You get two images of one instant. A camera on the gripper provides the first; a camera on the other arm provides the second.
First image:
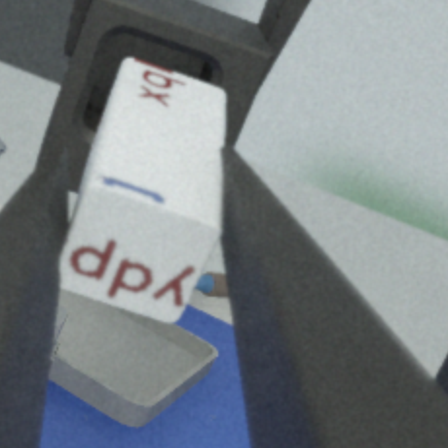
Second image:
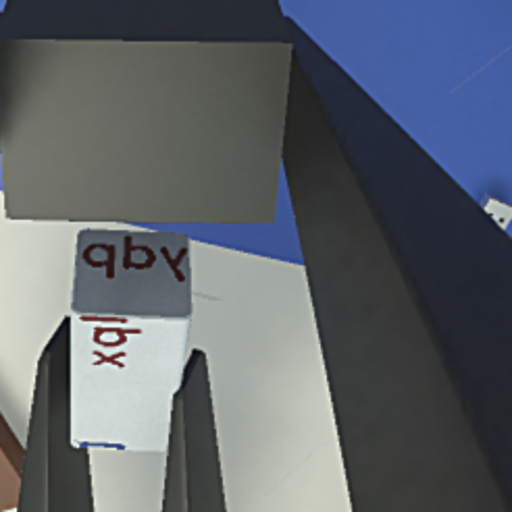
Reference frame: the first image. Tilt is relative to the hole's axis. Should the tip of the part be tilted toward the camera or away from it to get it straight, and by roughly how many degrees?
Away from the camera, 8°

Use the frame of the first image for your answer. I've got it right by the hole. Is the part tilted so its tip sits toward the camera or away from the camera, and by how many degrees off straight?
Tip toward the camera, 8°

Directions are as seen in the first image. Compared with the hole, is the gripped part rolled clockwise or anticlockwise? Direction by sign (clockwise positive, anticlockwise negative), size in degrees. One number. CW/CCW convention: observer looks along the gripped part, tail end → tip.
0

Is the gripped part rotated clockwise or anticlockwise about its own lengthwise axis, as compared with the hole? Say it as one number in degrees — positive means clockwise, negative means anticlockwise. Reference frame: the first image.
0

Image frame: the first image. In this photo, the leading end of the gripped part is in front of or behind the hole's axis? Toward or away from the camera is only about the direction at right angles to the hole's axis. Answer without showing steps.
In front

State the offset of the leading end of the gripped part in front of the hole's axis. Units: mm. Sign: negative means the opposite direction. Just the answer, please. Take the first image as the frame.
2.6

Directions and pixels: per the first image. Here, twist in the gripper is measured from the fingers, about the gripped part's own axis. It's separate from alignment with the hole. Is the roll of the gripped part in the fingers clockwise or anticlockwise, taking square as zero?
Clockwise

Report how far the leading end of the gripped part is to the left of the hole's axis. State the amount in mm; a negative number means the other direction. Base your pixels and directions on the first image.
-2.0

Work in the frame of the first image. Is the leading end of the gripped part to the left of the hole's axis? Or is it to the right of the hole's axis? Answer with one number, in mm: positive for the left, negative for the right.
-2.0

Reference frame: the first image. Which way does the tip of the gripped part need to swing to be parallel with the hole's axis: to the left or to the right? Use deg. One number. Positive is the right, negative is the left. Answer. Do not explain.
-6

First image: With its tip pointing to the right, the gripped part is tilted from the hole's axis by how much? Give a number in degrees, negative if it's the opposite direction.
6
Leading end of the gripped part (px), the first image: (159, 117)
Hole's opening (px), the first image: (147, 99)
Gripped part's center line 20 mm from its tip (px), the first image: (148, 177)
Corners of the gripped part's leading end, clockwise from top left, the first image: (125, 54), (228, 91), (190, 177), (92, 143)
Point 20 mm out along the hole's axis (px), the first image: (147, 134)
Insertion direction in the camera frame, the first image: [0.01, -0.37, 0.93]
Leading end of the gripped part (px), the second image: (132, 271)
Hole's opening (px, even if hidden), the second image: (128, 159)
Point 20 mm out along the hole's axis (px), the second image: (127, 263)
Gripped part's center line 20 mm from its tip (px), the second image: (126, 346)
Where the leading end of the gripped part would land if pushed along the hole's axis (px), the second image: (134, 171)
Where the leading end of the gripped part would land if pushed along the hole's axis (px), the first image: (157, 85)

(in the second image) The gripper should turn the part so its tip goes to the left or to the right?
So the tip goes to the left.

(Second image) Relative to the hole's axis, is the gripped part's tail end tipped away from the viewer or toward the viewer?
Away

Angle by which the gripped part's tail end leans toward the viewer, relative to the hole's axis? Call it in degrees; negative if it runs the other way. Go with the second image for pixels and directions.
-10
